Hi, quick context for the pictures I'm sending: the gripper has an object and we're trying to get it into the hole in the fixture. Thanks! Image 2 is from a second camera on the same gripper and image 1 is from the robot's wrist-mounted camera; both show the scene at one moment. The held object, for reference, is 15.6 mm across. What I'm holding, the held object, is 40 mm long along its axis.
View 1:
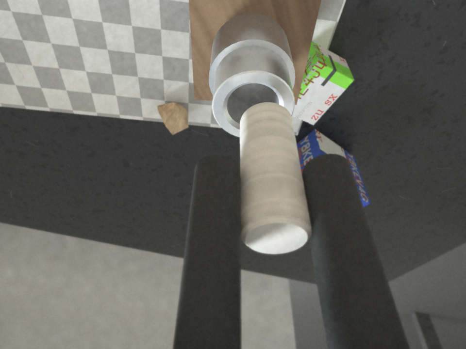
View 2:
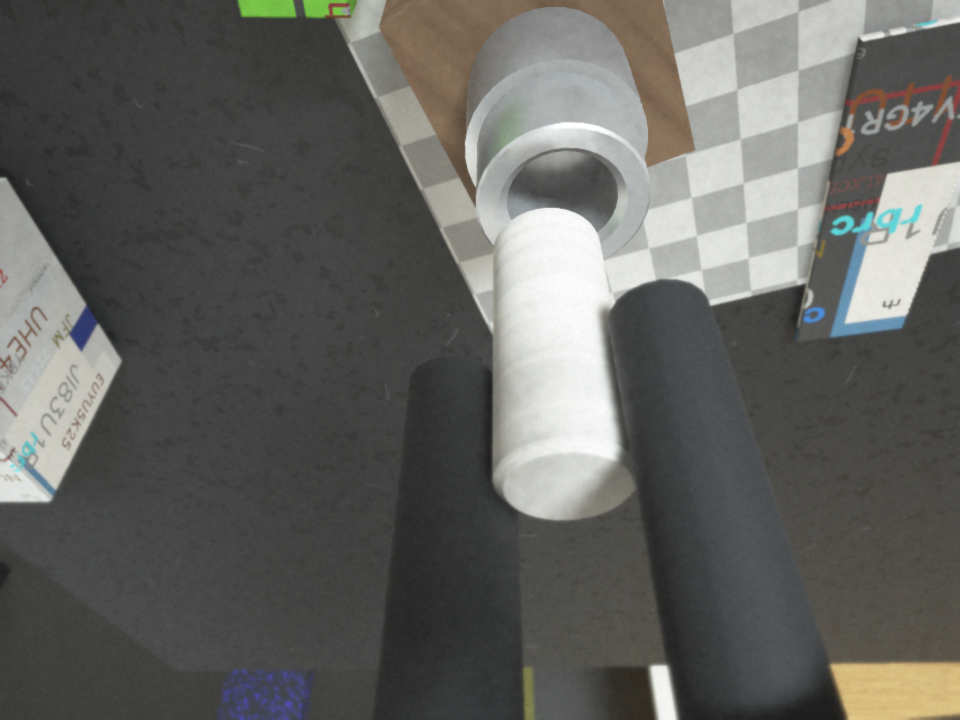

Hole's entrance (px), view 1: (253, 108)
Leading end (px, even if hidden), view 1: (265, 121)
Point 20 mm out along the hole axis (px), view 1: (255, 152)
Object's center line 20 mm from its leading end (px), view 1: (270, 170)
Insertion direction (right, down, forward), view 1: [0.01, -0.75, 0.67]
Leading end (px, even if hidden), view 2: (545, 248)
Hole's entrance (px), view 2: (562, 206)
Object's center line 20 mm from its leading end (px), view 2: (554, 347)
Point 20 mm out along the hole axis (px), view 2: (574, 295)
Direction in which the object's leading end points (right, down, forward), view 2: [0.01, -0.74, 0.67]
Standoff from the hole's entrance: 7.4 mm
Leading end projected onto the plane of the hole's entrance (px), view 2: (543, 218)
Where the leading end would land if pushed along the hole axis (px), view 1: (264, 106)
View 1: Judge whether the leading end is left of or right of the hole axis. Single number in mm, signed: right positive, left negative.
3.6
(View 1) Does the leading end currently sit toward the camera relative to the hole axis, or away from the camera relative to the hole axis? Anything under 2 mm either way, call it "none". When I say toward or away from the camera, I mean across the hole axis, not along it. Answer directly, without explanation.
none
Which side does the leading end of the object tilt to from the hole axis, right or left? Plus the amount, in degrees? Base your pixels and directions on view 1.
0°
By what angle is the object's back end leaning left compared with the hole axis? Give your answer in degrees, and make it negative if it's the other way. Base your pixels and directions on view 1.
0
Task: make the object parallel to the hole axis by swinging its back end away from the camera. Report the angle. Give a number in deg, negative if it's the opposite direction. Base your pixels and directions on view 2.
1
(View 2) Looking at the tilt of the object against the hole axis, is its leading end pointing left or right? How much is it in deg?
0°
